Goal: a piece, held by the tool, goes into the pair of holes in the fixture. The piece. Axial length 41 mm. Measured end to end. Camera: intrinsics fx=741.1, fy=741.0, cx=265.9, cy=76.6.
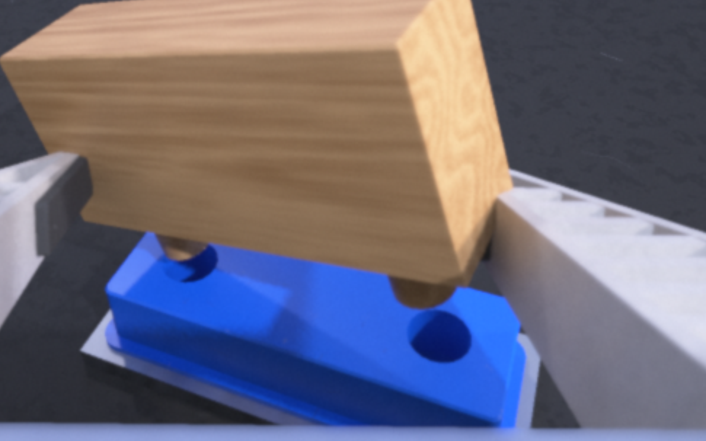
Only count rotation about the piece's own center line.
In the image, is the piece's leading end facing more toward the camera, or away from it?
Away
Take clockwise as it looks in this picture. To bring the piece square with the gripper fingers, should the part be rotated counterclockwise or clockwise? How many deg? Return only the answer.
Counterclockwise, 33°
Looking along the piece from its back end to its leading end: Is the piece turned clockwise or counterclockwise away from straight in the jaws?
Clockwise
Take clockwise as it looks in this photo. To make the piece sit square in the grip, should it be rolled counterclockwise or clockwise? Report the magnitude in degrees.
Counterclockwise, 33°
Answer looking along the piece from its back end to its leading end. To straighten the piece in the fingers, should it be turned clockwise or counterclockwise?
Counterclockwise
